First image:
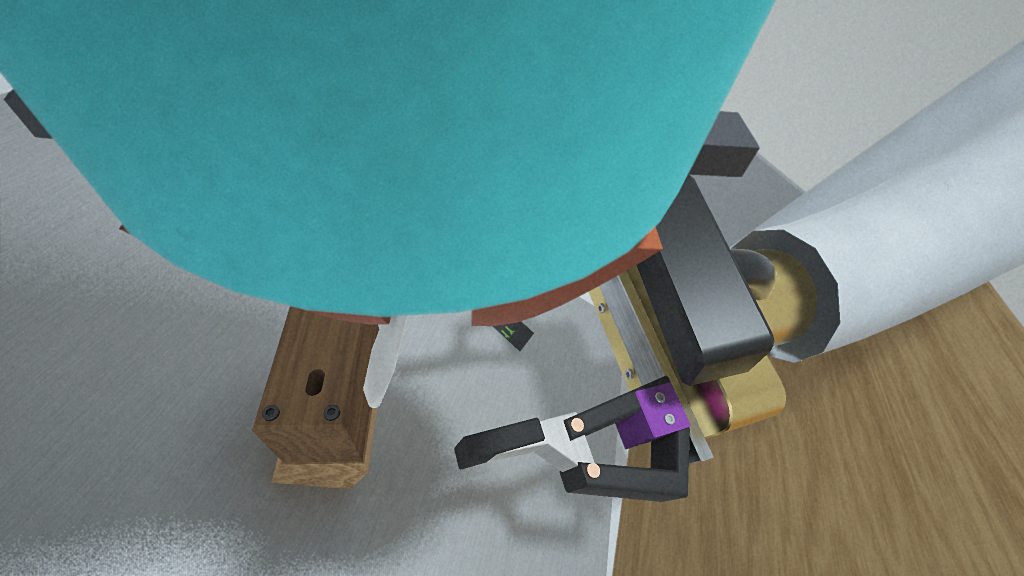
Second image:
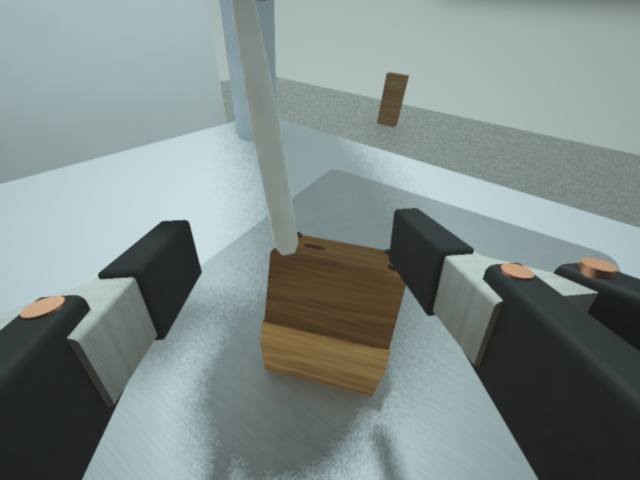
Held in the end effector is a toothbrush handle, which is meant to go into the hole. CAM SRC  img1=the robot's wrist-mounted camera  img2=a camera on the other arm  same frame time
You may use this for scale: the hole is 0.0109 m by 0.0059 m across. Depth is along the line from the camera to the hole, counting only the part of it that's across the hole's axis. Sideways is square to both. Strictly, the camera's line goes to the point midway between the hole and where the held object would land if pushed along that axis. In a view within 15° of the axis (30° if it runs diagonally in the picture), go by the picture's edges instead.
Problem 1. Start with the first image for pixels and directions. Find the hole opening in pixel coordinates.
(315, 382)

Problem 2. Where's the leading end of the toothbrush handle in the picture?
(371, 397)

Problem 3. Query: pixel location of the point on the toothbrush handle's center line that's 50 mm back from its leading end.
(383, 358)

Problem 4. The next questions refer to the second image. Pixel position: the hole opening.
(314, 247)

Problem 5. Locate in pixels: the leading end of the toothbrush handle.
(288, 252)

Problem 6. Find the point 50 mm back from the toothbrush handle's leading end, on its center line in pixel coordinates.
(264, 120)

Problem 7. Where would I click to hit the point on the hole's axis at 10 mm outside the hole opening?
(317, 227)

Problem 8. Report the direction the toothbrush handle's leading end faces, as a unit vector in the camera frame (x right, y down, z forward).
[0.09, 0.88, 0.47]

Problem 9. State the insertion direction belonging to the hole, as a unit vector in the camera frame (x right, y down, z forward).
[-0.14, 0.94, 0.30]

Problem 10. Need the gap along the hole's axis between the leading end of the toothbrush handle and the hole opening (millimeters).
3 mm

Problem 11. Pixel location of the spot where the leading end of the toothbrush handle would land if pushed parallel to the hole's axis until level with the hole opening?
(287, 259)

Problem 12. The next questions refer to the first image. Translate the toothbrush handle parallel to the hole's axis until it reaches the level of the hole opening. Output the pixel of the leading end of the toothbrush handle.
(372, 400)

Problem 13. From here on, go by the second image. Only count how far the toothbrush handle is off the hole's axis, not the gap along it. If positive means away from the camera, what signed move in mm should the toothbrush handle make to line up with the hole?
+20 mm

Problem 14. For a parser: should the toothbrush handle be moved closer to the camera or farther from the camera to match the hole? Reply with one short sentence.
It should be moved farther from the camera.

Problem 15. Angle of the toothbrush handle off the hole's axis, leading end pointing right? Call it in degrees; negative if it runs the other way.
14

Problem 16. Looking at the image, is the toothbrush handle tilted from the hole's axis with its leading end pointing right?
yes

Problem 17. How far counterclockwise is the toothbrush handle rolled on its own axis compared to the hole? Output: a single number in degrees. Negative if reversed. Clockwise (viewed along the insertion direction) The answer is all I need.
26

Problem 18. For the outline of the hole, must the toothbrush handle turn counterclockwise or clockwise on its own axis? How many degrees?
clockwise, 26°

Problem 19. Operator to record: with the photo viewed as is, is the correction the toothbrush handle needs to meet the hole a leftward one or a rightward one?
Rightward

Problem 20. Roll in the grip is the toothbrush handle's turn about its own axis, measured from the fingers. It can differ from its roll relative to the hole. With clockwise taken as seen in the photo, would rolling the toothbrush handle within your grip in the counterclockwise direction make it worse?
Yes

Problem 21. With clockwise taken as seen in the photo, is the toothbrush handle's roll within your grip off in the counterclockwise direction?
Yes

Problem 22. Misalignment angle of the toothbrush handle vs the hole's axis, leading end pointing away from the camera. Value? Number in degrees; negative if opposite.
11

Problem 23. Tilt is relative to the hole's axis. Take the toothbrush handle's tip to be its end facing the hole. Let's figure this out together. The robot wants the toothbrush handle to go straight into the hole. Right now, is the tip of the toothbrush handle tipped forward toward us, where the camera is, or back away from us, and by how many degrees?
Back away from us, 11 degrees.

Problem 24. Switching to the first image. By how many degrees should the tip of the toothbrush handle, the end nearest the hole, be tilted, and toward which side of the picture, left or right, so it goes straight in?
6° to the right

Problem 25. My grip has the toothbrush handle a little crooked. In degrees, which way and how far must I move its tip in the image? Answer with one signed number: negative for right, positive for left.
-6°

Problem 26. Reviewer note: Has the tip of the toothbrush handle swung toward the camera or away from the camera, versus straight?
The tip has swung 16° away from the camera.

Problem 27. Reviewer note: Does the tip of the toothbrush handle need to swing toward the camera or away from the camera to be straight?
The tip needs to swing 16° toward the camera.
